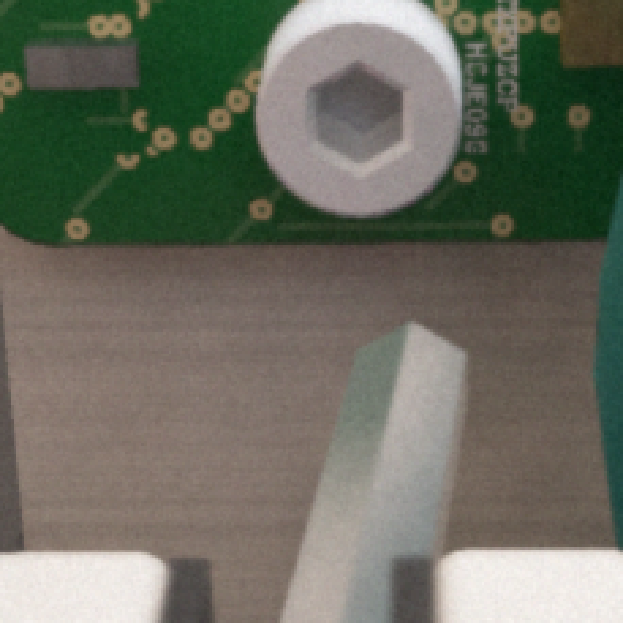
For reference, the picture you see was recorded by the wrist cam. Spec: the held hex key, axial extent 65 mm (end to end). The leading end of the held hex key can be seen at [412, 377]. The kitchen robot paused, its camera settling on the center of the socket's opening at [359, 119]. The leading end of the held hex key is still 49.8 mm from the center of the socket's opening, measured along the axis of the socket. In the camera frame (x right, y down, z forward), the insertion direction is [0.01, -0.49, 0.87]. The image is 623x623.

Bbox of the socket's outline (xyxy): [315, 73, 402, 165]
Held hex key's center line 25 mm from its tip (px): [367, 580]
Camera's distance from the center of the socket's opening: 18.8 cm
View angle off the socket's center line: 17°
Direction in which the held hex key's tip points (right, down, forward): [0.09, -0.47, 0.88]
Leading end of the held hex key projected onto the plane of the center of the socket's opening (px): [416, 106]

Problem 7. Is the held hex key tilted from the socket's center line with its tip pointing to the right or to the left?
Right

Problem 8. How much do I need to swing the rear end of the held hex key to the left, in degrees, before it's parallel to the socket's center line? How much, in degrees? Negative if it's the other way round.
-4

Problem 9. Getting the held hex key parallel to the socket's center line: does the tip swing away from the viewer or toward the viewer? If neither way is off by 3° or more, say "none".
none

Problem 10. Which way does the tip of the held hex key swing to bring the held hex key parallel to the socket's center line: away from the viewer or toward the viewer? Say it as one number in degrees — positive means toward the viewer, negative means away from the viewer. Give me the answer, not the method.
1

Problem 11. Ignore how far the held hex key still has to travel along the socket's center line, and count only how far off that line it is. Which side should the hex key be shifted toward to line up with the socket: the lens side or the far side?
the far side
